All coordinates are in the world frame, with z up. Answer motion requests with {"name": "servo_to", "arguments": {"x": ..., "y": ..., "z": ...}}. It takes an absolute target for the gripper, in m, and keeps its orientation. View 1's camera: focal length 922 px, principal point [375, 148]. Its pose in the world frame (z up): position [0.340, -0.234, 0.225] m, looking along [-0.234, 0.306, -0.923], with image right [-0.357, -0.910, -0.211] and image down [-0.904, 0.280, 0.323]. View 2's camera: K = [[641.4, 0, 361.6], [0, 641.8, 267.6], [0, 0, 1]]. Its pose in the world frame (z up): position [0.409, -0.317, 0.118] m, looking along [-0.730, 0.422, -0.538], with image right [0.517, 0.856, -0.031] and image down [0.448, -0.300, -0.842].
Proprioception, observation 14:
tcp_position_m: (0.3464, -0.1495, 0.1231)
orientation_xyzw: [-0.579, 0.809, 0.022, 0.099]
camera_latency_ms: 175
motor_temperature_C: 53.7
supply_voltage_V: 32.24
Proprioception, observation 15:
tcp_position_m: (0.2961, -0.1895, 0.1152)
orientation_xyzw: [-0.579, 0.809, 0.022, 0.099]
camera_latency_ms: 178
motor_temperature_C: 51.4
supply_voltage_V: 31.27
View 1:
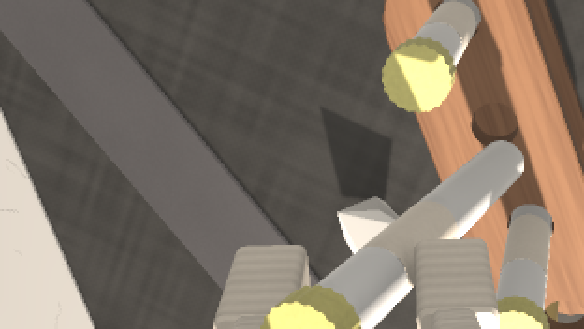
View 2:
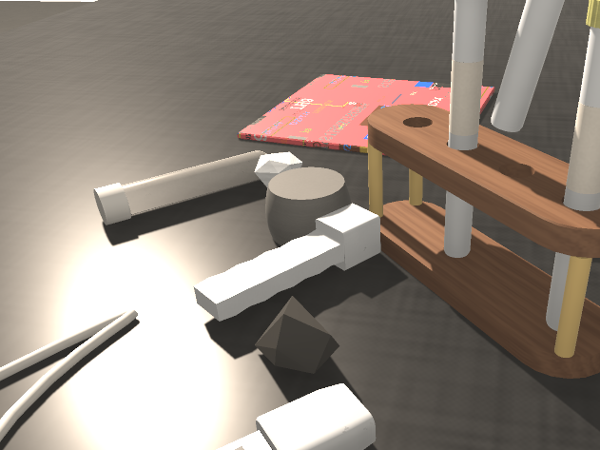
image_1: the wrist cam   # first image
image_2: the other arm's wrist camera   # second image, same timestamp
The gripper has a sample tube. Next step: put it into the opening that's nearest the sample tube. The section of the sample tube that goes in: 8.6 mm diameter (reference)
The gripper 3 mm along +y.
{"name": "servo_to", "arguments": {"x": 0.2961, "y": -0.1865, "z": 0.1152}}
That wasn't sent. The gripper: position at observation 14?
(0.3464, -0.1495, 0.1231)
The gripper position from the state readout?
(0.2961, -0.1895, 0.1152)
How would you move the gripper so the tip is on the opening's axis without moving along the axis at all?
{"name": "servo_to", "arguments": {"x": 0.3003, "y": -0.1880, "z": 0.1152}}
